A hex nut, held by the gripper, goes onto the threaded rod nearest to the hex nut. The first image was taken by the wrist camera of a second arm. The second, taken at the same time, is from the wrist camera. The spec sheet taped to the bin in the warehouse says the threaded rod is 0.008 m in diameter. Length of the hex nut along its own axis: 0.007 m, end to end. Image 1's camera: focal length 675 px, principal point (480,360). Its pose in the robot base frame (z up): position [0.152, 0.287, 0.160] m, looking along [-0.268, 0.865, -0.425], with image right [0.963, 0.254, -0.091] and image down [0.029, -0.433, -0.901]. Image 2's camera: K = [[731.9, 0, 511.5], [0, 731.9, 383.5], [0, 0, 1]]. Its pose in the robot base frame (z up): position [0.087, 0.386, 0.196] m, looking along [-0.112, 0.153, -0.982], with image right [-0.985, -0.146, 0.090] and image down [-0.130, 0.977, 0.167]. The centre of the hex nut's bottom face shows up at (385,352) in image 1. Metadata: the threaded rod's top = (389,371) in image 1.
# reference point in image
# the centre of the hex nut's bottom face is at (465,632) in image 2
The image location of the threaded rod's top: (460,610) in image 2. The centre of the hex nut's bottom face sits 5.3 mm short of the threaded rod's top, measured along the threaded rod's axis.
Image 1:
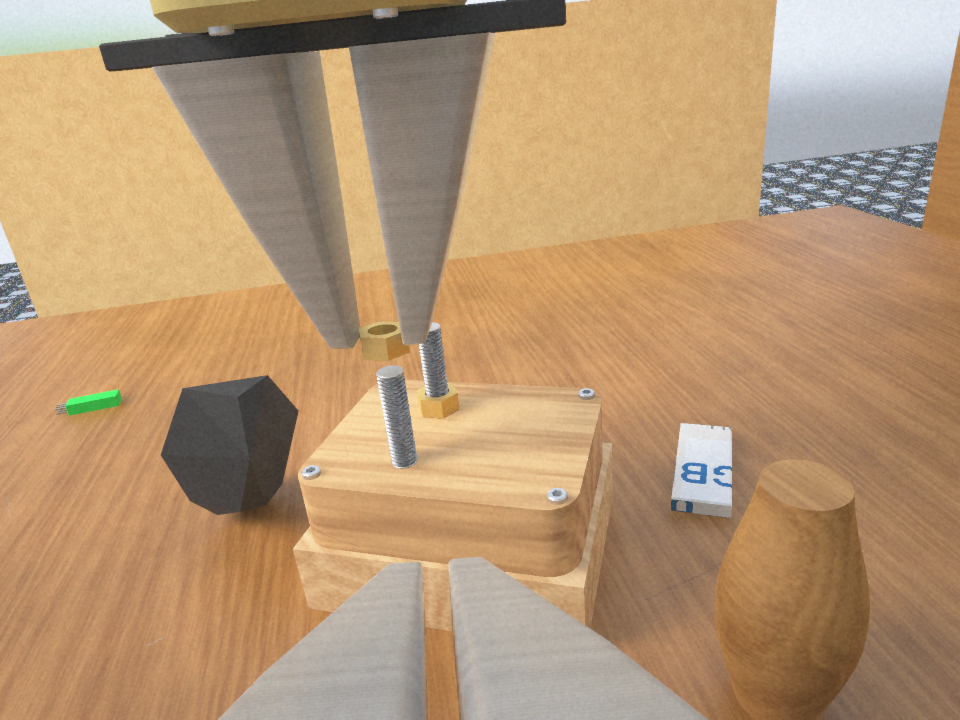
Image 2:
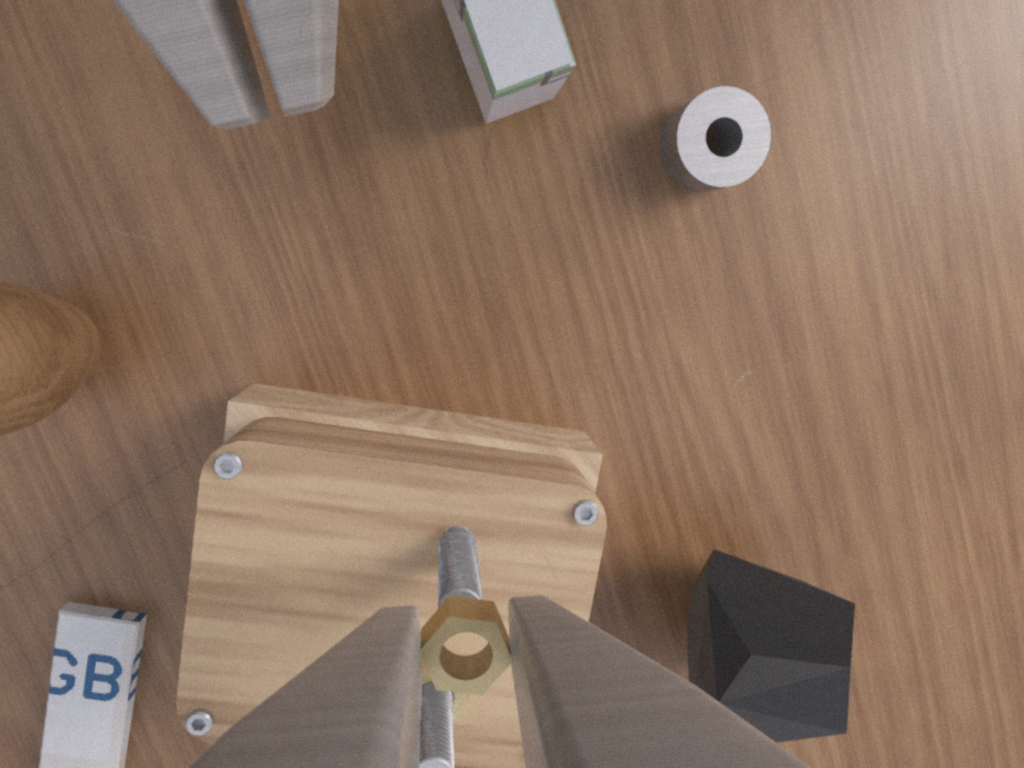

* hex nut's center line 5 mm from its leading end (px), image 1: (383,335)
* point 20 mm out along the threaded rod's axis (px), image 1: (378,305)
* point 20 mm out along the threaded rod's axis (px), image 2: (463,675)
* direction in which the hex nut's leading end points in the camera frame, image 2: [-0.08, -0.21, 0.97]
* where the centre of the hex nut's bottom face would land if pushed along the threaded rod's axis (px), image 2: (464,617)
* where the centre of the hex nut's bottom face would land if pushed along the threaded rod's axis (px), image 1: (388,369)
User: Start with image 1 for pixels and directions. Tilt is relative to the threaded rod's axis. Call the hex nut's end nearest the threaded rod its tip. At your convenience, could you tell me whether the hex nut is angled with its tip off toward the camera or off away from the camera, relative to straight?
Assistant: Toward
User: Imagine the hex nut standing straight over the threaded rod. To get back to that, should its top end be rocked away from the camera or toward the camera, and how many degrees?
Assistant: Toward the camera, 2 degrees.
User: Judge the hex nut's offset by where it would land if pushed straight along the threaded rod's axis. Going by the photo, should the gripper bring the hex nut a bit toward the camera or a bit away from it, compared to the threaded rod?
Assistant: A bit toward the camera, 1.4 mm.
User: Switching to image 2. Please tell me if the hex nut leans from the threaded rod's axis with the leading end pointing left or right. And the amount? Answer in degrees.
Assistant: 1 deg right
